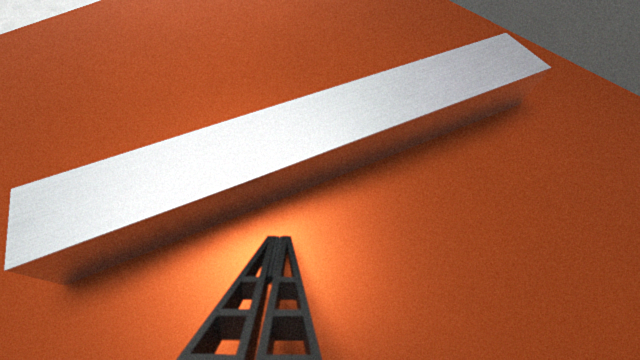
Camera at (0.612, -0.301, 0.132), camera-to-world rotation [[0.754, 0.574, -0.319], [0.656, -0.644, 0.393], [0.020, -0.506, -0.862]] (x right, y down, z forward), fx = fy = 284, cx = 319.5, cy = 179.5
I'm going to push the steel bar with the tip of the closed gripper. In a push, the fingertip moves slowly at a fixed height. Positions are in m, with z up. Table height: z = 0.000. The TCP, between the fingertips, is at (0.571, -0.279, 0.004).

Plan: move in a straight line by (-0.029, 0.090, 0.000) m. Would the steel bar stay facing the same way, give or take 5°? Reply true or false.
true

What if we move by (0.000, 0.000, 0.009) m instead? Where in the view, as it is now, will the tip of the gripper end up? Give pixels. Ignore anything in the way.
(277, 232)

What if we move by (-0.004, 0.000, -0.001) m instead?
(273, 235)

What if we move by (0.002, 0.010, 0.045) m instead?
(289, 179)
